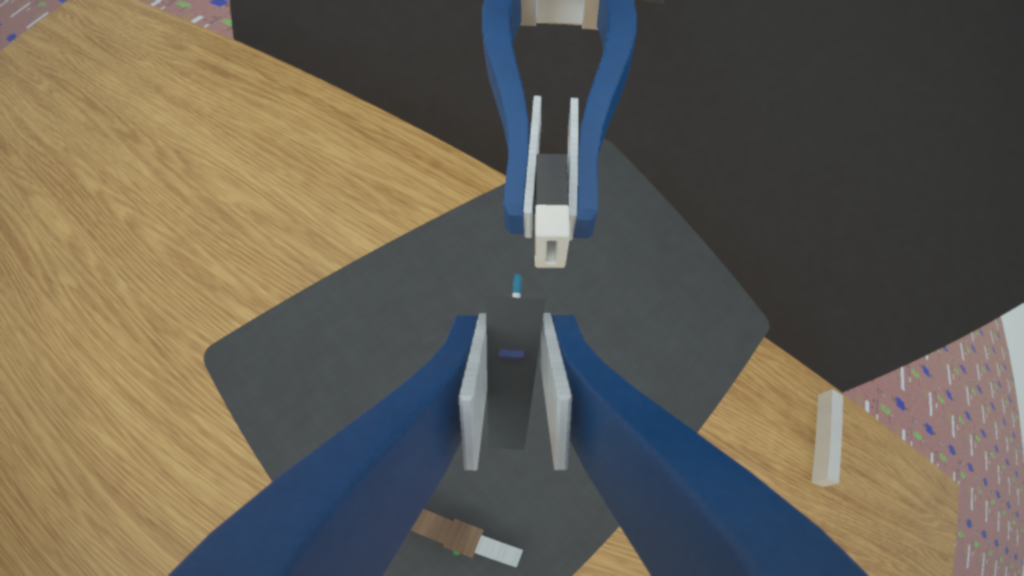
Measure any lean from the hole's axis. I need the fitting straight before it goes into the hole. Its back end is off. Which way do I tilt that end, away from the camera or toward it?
Toward the camera.
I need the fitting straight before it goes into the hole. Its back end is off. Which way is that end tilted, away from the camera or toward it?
Away from the camera.
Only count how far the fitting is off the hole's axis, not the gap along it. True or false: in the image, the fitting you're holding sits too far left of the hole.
True
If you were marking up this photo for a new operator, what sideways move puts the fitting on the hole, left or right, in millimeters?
Right, 8 mm
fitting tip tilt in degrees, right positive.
2
